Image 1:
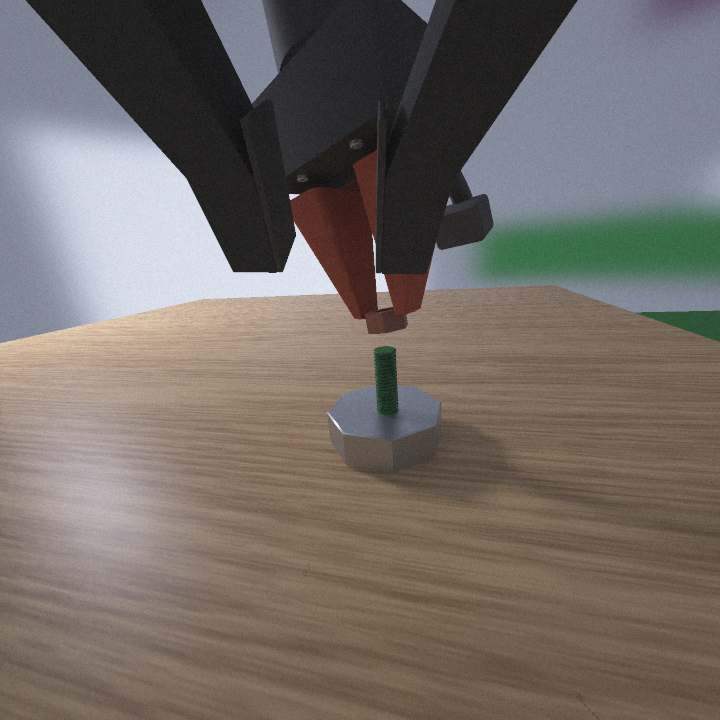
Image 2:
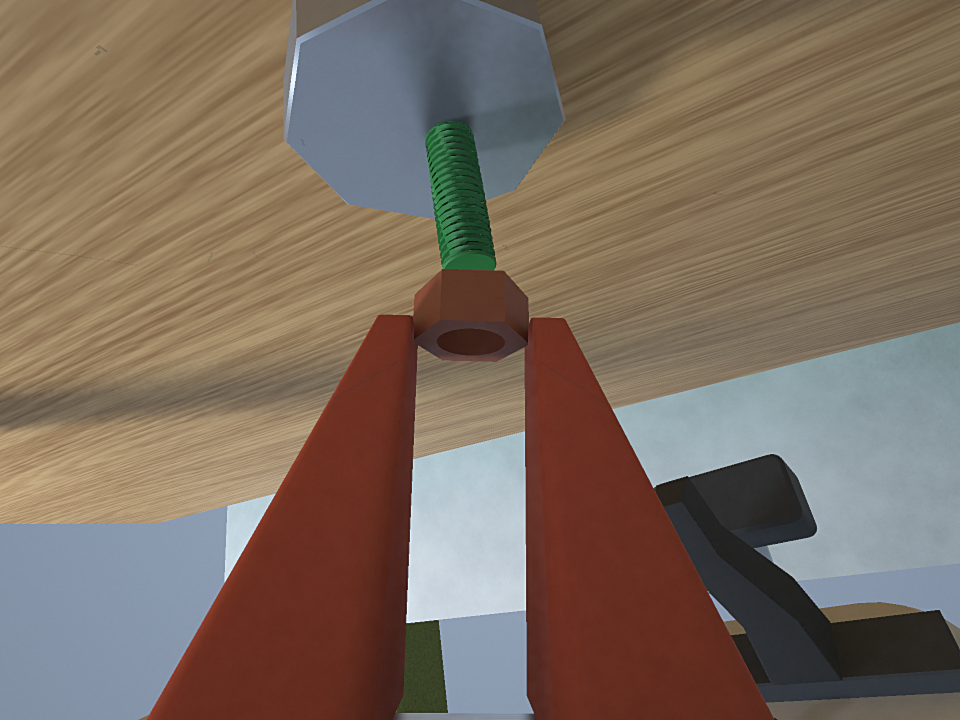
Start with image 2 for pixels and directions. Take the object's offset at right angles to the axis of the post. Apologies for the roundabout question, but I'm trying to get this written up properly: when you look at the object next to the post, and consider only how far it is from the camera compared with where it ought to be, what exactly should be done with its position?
Move it farther from the camera
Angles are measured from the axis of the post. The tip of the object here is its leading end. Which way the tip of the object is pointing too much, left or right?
It points too much to the right.
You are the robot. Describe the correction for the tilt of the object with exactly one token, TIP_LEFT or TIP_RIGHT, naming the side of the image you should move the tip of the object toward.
TIP_LEFT
